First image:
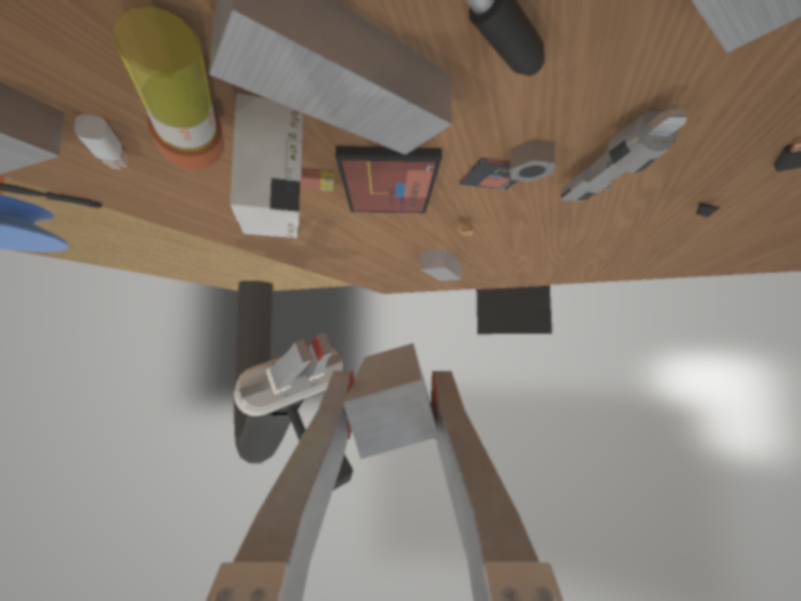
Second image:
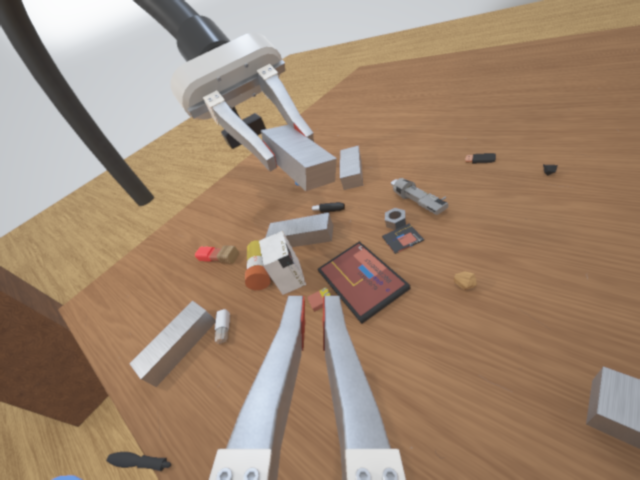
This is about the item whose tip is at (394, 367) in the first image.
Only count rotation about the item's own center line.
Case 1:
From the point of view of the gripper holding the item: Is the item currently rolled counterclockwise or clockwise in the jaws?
counterclockwise
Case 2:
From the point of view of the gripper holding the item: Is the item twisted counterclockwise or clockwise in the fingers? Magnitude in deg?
16.4 degrees counterclockwise
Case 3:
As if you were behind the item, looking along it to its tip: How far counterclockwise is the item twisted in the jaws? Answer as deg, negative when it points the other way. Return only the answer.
16.4
